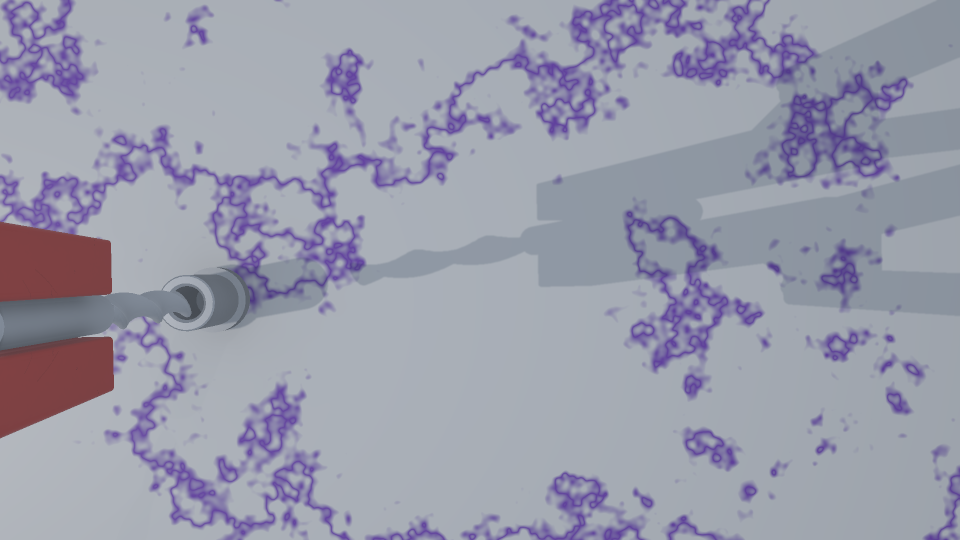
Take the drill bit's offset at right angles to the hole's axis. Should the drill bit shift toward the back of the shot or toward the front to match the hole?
Toward the back
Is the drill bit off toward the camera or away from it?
toward
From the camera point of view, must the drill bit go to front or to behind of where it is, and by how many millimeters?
To behind, 3.3 mm
